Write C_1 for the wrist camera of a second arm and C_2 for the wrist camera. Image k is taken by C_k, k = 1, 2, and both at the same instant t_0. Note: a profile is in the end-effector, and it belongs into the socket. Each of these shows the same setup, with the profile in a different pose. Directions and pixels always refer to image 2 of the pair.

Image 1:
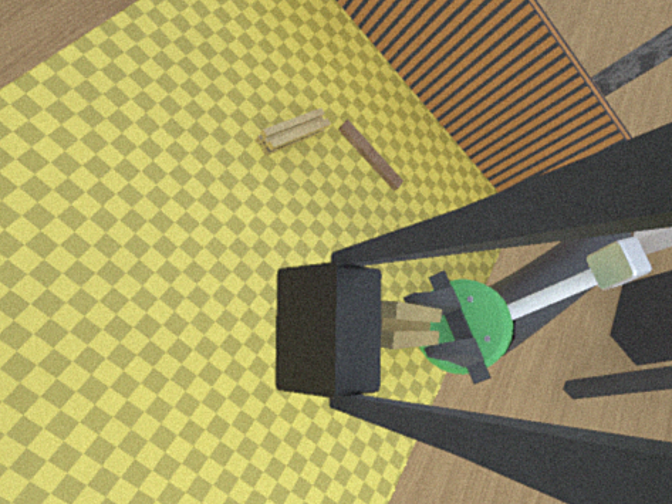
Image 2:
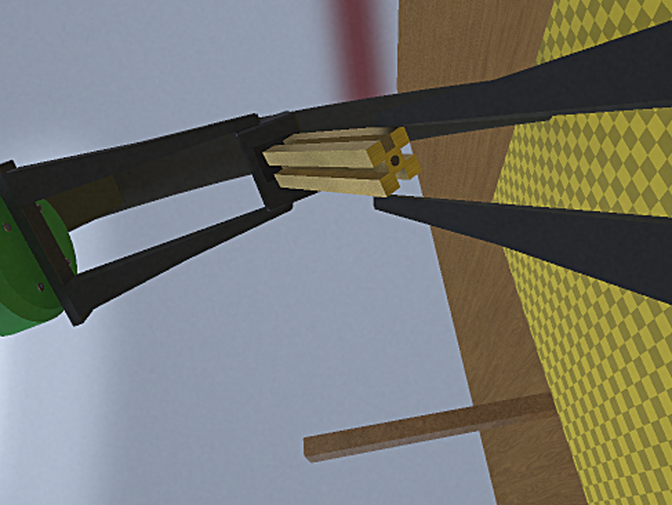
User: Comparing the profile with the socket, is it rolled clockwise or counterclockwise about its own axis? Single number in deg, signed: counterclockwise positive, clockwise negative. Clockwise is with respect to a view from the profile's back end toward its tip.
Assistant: 6

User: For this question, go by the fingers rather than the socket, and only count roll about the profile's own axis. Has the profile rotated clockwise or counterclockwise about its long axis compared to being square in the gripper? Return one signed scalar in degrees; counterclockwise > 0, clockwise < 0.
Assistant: 29

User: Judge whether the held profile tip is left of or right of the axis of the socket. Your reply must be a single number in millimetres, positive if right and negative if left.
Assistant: 3

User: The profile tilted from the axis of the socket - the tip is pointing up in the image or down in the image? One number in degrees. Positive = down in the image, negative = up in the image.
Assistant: 7
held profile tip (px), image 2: (287, 160)
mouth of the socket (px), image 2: (278, 158)
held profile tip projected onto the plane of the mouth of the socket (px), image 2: (284, 155)

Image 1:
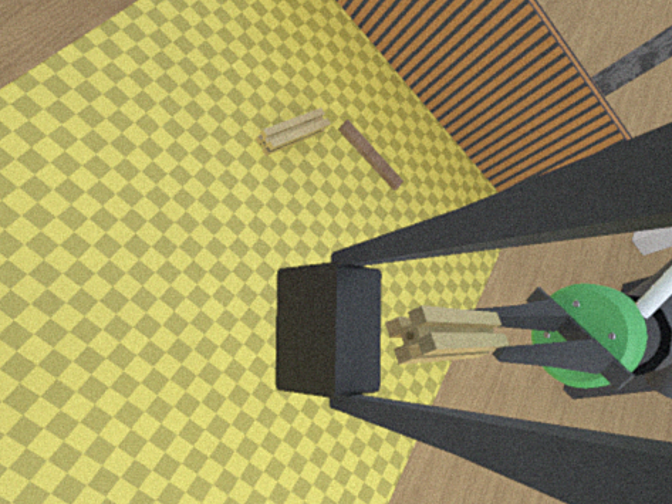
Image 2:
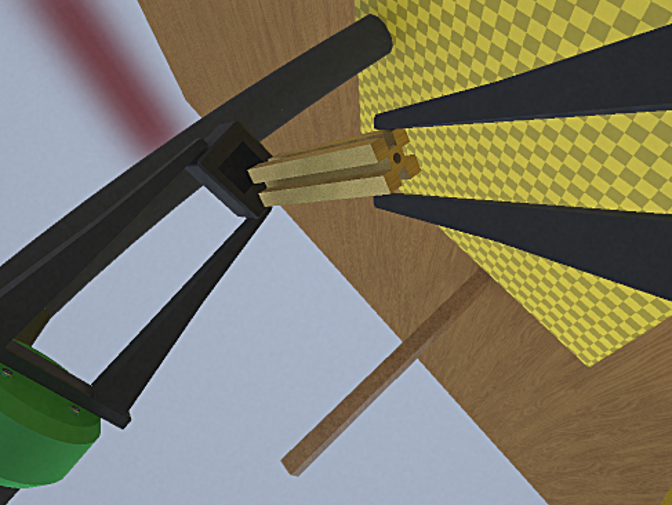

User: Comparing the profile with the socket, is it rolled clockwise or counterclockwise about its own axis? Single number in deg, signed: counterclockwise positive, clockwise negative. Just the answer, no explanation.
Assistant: -22

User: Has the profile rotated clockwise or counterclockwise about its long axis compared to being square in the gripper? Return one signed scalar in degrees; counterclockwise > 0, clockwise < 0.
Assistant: 24

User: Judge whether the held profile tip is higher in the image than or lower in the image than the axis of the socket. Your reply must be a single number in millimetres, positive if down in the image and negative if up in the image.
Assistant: 7

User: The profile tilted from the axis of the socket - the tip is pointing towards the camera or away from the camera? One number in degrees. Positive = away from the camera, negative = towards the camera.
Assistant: -5
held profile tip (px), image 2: (272, 179)
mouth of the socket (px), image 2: (243, 167)
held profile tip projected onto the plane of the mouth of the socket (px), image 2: (245, 179)

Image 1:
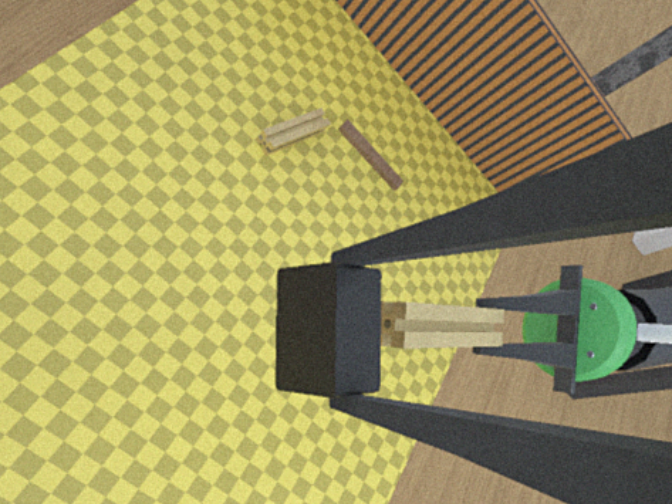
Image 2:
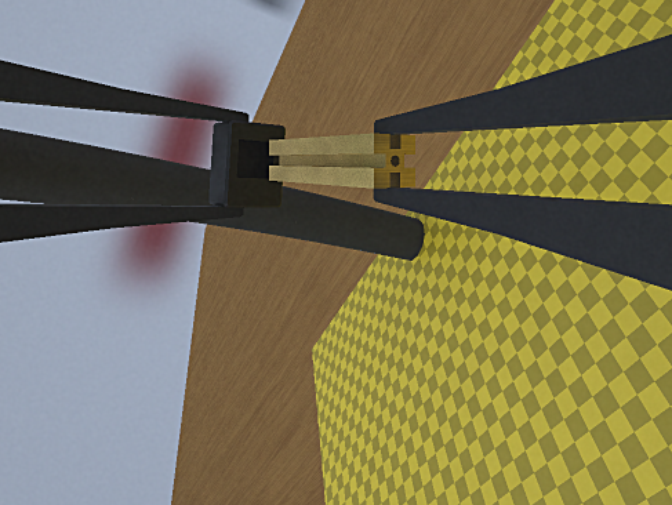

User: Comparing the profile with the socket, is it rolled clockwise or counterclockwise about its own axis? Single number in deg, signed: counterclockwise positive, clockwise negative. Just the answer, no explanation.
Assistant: 3

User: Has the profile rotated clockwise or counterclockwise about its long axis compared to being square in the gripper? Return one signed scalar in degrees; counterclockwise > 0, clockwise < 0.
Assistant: 0

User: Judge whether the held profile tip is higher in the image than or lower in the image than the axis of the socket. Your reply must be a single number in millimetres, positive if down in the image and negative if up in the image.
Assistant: 0

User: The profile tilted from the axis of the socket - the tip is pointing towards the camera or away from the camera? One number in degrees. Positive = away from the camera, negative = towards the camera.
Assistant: 0
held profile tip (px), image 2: (287, 160)
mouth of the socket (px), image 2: (256, 159)
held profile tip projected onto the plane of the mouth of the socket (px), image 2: (264, 160)

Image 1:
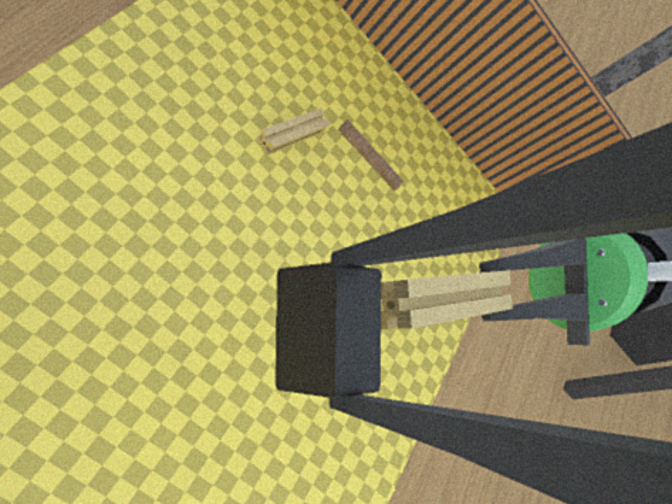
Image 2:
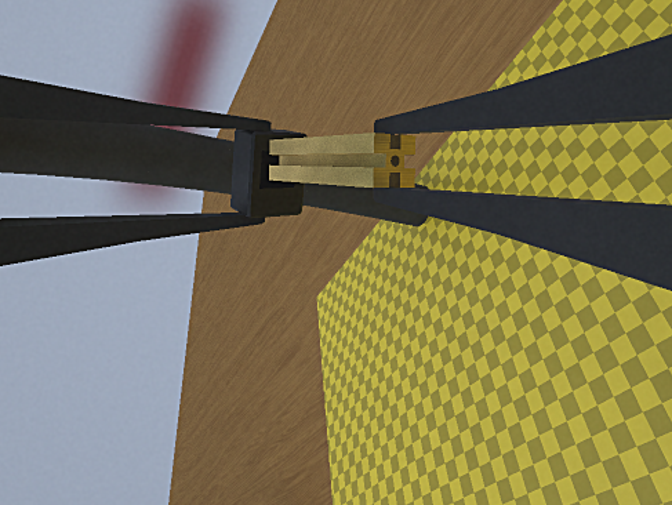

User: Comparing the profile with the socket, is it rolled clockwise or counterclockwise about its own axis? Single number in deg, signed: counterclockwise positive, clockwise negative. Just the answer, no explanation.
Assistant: -1

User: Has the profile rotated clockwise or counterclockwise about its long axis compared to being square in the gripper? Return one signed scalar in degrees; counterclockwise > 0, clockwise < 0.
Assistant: -1

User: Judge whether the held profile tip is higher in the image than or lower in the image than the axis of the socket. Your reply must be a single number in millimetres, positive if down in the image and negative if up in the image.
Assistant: -6

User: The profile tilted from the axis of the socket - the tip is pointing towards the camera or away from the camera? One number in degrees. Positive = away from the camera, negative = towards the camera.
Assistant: 2
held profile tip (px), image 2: (287, 160)
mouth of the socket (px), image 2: (278, 169)
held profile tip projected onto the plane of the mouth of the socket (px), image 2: (272, 155)

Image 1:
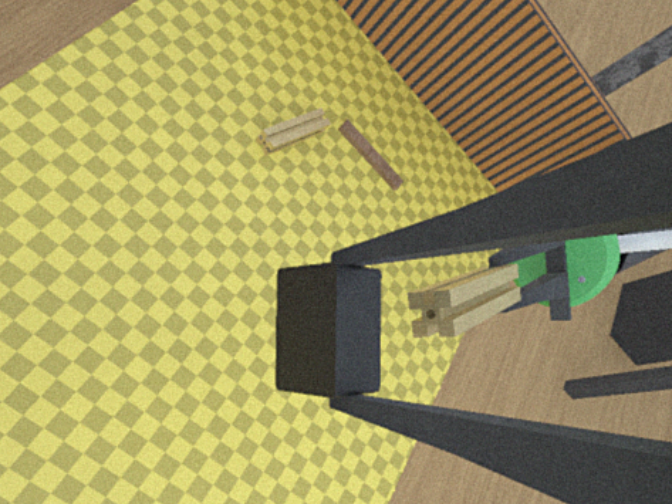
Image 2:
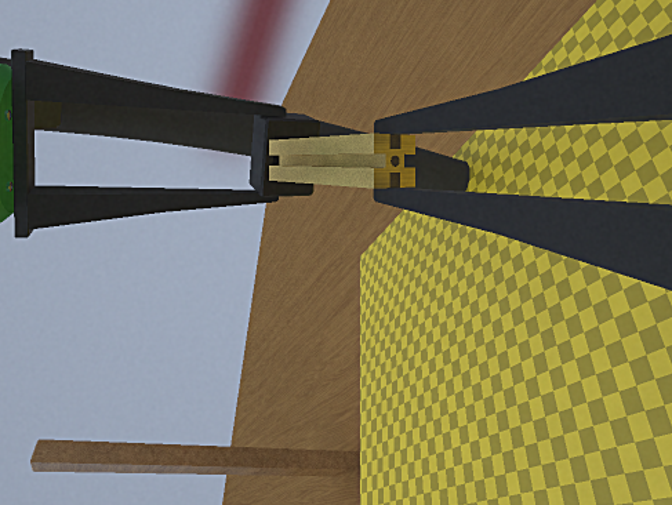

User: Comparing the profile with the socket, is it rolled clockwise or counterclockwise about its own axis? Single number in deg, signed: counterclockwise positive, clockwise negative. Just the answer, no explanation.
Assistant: -1

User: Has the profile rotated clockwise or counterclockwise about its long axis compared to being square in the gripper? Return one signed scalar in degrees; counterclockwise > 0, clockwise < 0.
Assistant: 0

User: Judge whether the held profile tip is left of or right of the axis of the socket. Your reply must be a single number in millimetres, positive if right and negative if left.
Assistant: -13

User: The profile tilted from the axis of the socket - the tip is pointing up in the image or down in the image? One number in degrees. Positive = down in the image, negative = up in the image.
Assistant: 12
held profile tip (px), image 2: (287, 160)
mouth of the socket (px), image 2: (290, 153)
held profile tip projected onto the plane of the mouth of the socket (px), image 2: (268, 146)
